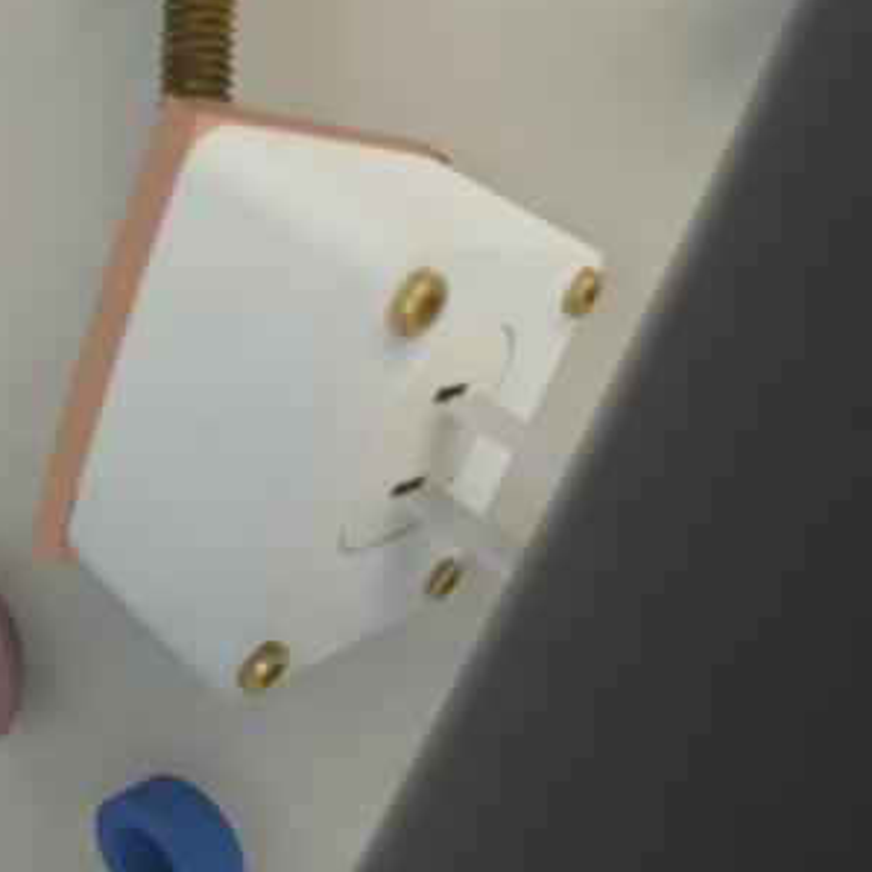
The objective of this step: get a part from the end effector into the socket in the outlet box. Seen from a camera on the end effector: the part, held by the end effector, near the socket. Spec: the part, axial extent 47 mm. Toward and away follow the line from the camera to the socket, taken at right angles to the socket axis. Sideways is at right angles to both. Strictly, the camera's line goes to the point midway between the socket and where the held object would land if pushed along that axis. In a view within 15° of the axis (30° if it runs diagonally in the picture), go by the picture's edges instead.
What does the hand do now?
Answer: It's lined up and straight, so push it straight in.
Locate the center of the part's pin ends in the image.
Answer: (438, 446)
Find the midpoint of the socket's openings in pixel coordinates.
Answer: (429, 440)
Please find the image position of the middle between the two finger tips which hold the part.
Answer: (615, 544)
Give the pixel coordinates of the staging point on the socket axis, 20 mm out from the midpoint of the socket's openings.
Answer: (574, 538)
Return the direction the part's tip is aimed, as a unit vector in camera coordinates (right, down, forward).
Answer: [-0.81, -0.45, 0.37]
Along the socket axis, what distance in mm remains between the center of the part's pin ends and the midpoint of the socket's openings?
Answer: 1.3 mm
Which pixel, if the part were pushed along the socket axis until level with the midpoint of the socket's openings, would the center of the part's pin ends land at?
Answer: (429, 440)
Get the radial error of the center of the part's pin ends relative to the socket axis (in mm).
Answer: 0.2 mm
